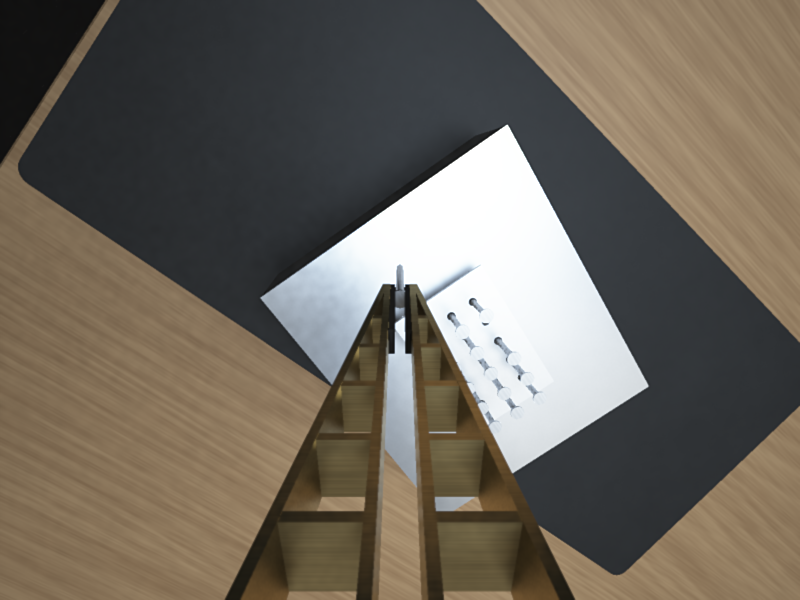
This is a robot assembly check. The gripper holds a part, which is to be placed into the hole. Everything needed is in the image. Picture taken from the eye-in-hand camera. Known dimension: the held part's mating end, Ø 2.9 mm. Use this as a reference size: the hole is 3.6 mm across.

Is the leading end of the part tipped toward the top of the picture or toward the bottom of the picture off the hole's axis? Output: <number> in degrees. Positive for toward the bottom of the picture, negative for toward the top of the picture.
-9

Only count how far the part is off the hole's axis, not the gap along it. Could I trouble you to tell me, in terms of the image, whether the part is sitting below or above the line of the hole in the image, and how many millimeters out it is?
Above, 34.9 mm

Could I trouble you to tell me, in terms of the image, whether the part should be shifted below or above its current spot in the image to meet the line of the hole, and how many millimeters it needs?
Below, 34.9 mm

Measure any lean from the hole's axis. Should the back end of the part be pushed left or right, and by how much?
Right, 6°

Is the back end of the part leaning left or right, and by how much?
Left, 6°
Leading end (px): [400, 264]
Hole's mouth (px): [485, 321]
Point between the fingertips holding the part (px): [399, 293]
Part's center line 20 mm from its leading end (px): [400, 282]
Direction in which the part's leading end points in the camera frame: [0.00, -0.42, 0.91]
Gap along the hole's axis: 25.9 mm
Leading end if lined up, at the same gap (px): [503, 340]
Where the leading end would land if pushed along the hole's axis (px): [393, 253]
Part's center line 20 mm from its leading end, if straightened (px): [406, 274]
